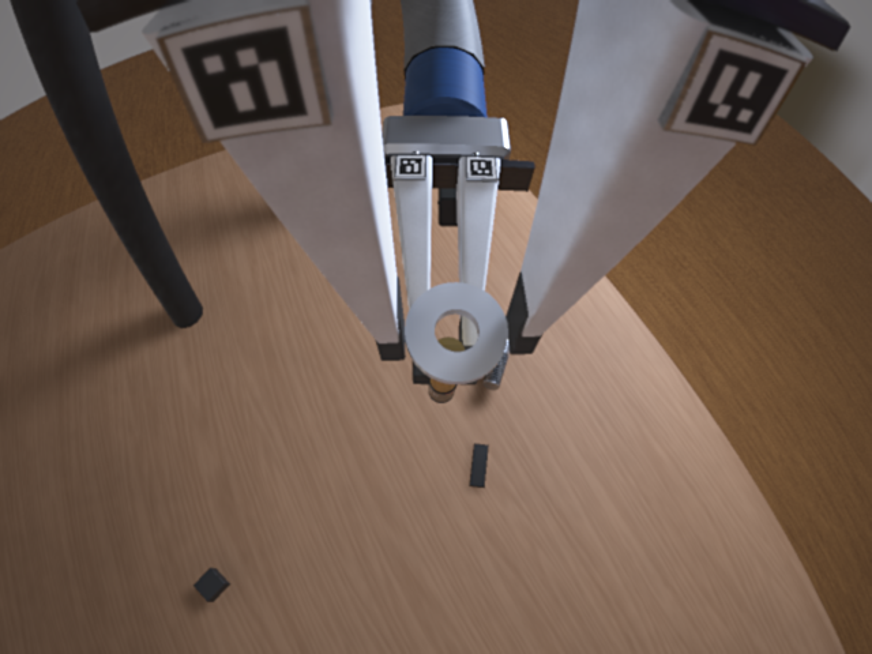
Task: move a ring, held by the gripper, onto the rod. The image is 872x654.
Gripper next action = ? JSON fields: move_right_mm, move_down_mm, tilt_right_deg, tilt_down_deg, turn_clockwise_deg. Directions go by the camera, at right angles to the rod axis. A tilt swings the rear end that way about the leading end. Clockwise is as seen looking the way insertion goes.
{"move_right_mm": -1.6, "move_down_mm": 1.0, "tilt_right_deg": -1, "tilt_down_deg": 1, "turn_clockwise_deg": 0}
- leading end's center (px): (455, 334)
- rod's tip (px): (448, 353)
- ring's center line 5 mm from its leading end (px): (456, 330)
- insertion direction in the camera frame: [-0.02, 0.29, 0.96]
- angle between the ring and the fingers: 8°
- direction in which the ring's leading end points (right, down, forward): [-0.04, 0.31, 0.95]
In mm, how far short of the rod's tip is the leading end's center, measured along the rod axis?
Can't tell exactly when looking along the axis: roughly 12 to 31 mm. A side view would help.
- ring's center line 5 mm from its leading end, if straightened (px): (456, 330)
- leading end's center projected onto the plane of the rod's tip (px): (452, 351)
